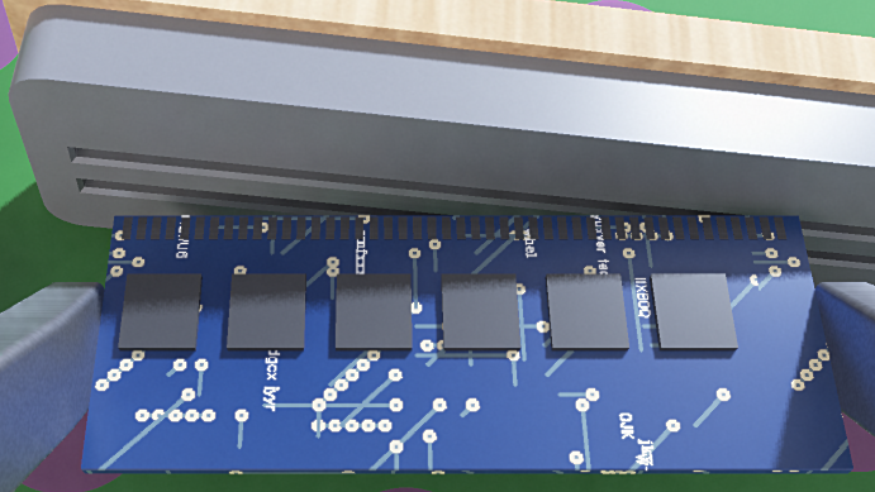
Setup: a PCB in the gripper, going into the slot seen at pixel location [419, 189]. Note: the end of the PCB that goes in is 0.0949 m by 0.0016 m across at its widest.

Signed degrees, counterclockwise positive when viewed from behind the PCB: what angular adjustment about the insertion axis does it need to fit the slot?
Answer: -6

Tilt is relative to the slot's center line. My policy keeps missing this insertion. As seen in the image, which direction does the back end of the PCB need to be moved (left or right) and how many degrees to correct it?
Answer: Left, 3 degrees

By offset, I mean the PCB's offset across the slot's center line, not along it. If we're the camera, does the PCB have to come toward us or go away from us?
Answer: toward us

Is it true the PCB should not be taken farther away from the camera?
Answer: Yes

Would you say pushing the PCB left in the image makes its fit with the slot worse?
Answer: No
